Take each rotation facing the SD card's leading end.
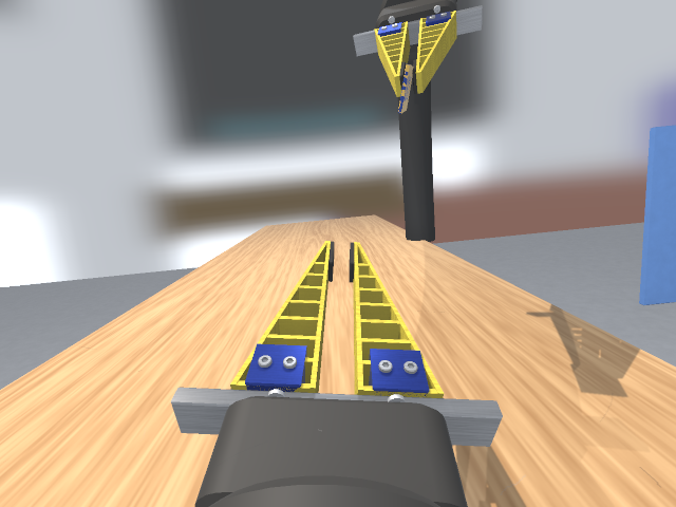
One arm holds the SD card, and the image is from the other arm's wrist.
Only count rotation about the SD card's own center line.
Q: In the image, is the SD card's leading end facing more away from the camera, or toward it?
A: Toward

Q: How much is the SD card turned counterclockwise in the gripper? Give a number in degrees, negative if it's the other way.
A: -15.3

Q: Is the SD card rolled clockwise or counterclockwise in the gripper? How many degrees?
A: 15.3° clockwise
